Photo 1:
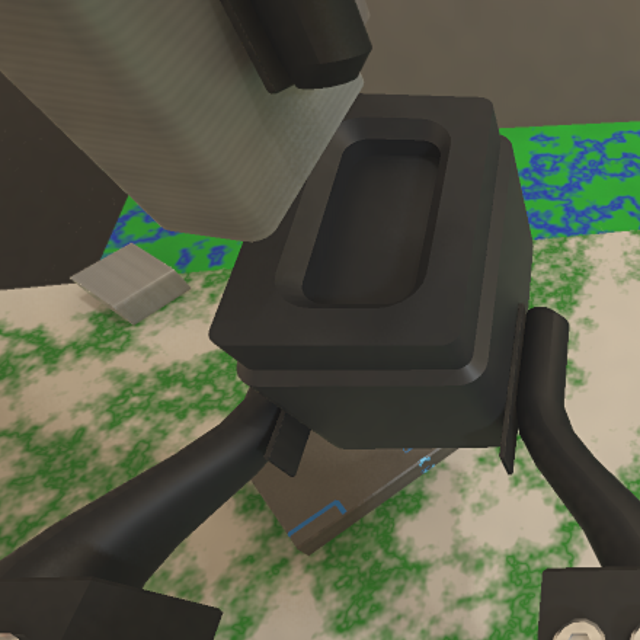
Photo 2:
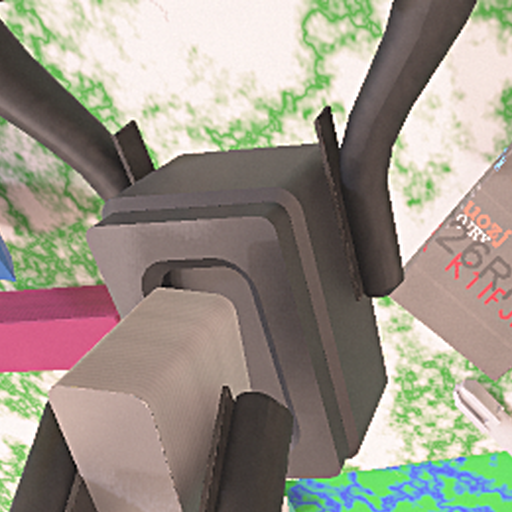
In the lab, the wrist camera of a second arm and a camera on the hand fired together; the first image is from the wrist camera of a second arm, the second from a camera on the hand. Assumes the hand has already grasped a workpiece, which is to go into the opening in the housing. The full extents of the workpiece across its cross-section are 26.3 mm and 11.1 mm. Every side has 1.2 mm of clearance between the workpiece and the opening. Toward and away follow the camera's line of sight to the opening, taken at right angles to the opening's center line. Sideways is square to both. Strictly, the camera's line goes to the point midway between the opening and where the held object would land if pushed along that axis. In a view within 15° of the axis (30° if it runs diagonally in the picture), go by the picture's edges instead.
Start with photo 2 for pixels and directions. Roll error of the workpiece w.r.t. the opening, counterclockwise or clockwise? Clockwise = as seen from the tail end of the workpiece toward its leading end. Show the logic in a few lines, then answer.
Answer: Across its leading end, its midline runs from x=172, y=378 to x=250, y=387
Matched to the opening, that would run from x=174, y=383 to x=249, y=382
So it's rolled about 9° clockwise
Final answer: clockwise
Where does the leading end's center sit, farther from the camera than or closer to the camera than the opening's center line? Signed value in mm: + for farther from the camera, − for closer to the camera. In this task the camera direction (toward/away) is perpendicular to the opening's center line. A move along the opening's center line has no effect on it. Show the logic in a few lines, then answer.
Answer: Photo 2: leading end at x=211, y=383, opening at x=226, y=366
Photo 1: leading end at x=271, y=143, opening at x=370, y=203
Let g be the gap along the axis, d the offset away from photo 2's camera, and s the offset to the right in photo 2
s ≈ -0.2 mm
In photo 2 it looks 3.0 mm out along the axis: 0.62 g + 0.78 d = 3.0
In photo 1 it looks -5.7 mm across the axis (right is positive): 0.98 d - 0.18 s = -5.7
Solving: g = 12.2 mm, d = -5.9 mm
Final answer: -5.9
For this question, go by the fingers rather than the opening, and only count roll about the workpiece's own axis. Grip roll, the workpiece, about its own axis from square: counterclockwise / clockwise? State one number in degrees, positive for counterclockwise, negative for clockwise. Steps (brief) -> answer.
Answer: Across its leading end, its midline runs from x=172, y=378 to x=250, y=387
Square in the fingers, that would run from x=172, y=378 to x=250, y=387
So it's rolled about 0°
Final answer: 0
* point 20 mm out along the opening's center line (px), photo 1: x=281, y=45
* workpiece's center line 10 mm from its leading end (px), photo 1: x=207, y=45
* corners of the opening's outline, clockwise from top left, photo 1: x=340, y=125, x=439, y=128, x=405, y=294, x=286, y=293
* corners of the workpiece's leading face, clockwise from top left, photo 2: x=146, y=285, x=233, y=295, x=265, y=464, x=193, y=454
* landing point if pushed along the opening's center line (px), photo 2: x=243, y=341
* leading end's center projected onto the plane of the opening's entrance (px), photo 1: x=329, y=226
